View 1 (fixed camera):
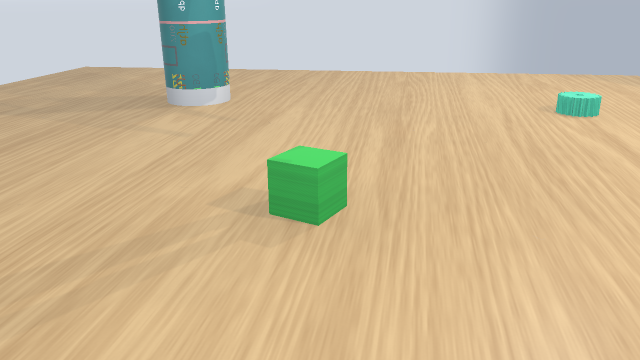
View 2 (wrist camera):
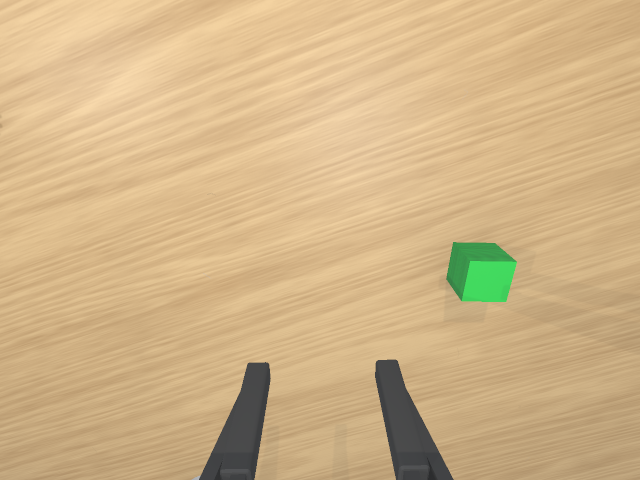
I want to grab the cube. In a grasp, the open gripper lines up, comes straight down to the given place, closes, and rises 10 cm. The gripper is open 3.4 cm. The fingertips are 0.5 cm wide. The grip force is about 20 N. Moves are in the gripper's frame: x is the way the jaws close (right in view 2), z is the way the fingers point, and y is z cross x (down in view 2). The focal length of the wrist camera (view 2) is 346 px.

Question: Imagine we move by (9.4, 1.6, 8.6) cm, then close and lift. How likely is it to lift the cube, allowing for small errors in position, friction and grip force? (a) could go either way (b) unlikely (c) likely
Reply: c

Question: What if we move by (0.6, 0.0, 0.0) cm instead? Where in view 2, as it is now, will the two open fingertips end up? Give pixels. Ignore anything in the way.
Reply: (287, 370) and (392, 368)

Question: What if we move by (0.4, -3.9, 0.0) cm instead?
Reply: (273, 261) and (395, 259)

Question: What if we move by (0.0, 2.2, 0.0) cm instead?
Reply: (275, 420) and (372, 418)

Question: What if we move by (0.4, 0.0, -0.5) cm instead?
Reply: (280, 382) and (389, 380)
